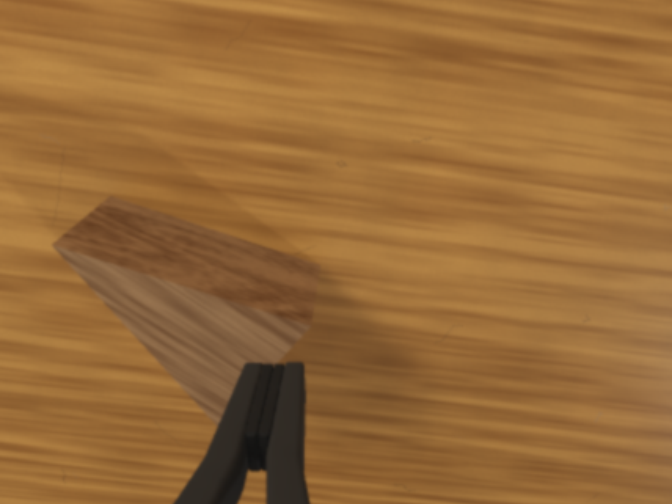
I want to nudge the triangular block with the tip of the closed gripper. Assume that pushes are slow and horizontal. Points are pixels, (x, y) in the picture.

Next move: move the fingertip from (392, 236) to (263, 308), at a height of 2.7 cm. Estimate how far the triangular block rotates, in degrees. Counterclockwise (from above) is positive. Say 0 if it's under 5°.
-20
